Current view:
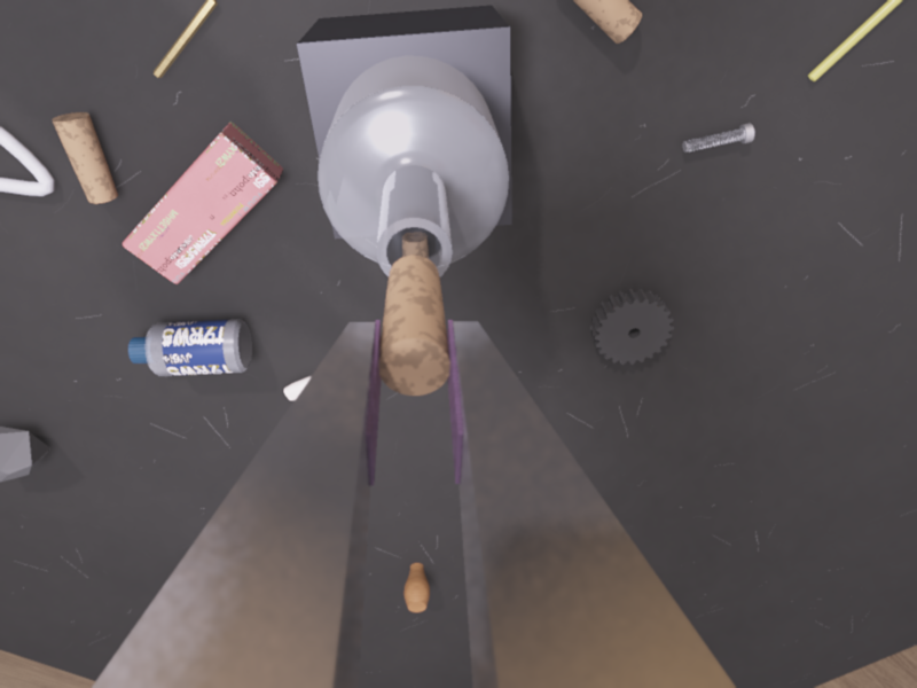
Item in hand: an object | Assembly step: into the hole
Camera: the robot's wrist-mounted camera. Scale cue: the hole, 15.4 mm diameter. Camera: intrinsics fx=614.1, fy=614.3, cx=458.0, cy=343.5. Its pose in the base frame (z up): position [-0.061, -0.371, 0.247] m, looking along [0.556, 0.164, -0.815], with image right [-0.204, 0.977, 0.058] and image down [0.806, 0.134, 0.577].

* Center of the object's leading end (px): (414, 277)
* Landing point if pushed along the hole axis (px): (414, 266)
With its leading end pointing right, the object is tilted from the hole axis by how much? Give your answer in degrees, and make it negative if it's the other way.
0
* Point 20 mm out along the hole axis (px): (414, 290)
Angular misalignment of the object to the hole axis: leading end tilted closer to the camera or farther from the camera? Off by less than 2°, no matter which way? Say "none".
none
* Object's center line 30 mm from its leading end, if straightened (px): (414, 342)
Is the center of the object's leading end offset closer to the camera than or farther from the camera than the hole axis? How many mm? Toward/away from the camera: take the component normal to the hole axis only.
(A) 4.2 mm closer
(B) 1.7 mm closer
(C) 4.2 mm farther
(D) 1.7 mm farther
C
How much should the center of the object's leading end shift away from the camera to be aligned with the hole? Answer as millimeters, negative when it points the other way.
-4.2
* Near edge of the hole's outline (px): (414, 227)
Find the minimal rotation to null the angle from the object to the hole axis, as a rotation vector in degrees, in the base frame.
[0, 0, 0]
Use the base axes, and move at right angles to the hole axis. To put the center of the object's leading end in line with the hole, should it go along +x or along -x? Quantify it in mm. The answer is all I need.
-x, 4.1 mm
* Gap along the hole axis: 6.4 mm
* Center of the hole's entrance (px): (414, 253)
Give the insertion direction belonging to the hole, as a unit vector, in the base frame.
[0.00, 0.00, -1.00]
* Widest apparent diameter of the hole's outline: 56 px
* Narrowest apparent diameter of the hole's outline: 50 px
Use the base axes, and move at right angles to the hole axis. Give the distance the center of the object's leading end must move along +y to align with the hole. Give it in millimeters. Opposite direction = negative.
-0.6
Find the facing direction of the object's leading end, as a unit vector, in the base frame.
[0.00, 0.00, -1.00]
